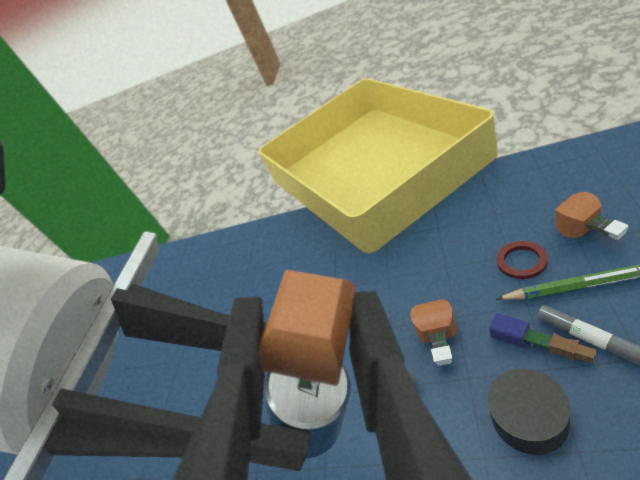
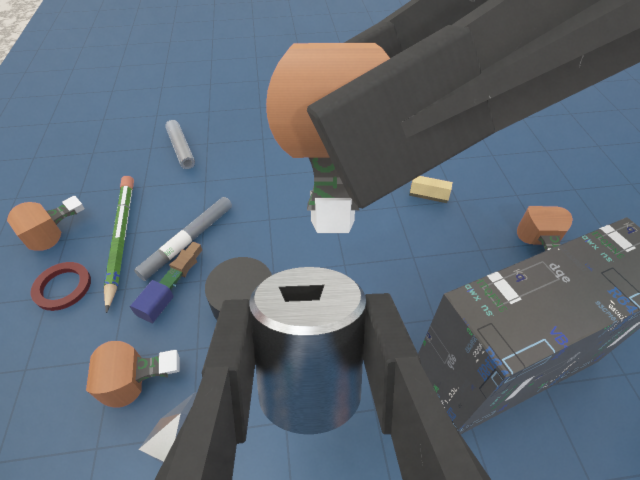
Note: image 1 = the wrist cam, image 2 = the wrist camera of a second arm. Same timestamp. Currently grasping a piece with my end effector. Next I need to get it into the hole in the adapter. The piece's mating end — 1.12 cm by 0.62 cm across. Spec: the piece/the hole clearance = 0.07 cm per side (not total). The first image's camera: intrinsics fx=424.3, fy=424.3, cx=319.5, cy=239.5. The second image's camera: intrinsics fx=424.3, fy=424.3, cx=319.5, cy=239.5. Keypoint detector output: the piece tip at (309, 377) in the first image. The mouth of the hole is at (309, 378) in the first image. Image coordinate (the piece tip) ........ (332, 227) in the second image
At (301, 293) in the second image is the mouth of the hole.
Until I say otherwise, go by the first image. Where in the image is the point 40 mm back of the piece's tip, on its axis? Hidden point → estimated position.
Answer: (309, 306)

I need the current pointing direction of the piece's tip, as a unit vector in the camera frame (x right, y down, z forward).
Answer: [-0.02, 0.68, 0.73]

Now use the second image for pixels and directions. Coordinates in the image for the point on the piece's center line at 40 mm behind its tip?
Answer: (334, 54)

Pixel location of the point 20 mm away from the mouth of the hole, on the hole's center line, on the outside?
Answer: (299, 225)

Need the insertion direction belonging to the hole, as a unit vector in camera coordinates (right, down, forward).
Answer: [0.01, 0.90, 0.44]

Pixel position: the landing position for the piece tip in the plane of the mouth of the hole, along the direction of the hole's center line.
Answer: (332, 291)

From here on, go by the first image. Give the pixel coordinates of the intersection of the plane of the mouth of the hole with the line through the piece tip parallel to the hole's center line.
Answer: (307, 401)

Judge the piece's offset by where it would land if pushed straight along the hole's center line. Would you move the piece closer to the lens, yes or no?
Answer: No

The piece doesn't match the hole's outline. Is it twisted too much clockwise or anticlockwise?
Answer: clockwise

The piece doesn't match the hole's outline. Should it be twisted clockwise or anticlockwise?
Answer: anticlockwise

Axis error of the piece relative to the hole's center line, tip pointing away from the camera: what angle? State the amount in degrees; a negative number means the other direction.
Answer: -0.2

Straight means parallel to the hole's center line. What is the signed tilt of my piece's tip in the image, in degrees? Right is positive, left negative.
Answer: 2.2°

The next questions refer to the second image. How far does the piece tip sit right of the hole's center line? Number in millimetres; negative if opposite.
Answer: +8

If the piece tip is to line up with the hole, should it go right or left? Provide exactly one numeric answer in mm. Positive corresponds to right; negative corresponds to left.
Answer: -8
